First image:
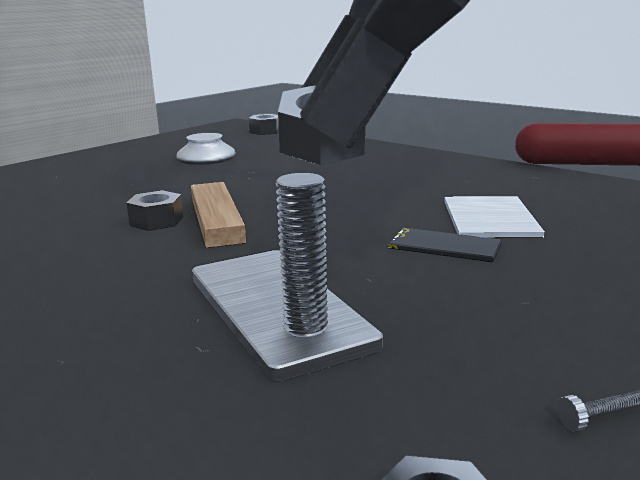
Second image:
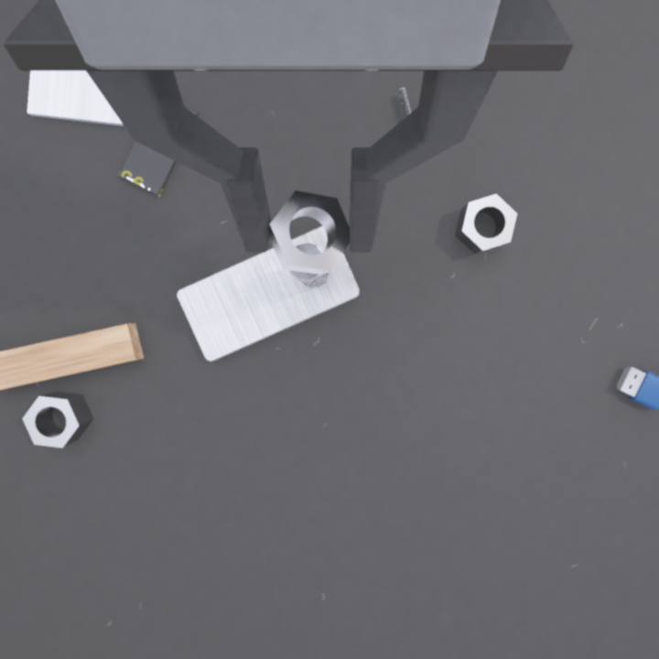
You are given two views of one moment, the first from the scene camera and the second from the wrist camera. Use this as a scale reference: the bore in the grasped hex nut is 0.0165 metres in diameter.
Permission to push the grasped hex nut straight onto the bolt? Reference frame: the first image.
No. Tilt the grasped hex nut's rear end 14° to the far side, pivoting on its lower end. Shift the grasped hex nut 7.5 mm left. Then push it straight on.
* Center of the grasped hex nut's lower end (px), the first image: (323, 143)
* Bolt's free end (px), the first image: (300, 178)
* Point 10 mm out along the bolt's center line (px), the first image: (299, 148)
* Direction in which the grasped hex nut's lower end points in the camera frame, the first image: [0.00, 0.81, 0.59]
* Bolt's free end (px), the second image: (306, 261)
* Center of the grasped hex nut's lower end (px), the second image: (305, 238)
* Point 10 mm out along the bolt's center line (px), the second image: (304, 258)
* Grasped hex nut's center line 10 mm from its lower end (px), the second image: (310, 233)
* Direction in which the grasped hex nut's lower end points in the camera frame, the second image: [-0.25, -0.03, 0.97]
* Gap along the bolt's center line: 11.4 mm
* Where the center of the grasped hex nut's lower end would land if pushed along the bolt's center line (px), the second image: (307, 243)
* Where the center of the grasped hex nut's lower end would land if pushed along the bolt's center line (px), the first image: (323, 178)
